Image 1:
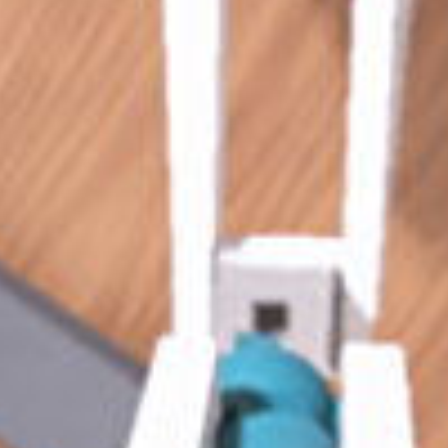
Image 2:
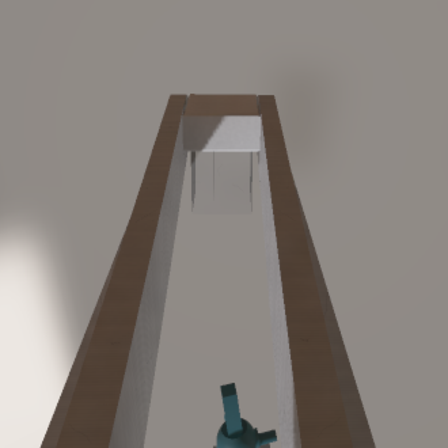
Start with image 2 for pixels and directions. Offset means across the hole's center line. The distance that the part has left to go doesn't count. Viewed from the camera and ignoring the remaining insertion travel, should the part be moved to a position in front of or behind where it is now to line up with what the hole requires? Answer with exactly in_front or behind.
behind
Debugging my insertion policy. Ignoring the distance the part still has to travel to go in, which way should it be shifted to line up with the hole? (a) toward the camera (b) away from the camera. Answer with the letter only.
b
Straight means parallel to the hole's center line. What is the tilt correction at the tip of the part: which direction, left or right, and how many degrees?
Right, 7°
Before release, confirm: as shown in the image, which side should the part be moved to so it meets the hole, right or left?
Left
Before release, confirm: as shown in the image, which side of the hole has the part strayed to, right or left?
Right
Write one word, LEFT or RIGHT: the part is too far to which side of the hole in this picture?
RIGHT
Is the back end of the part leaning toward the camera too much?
No
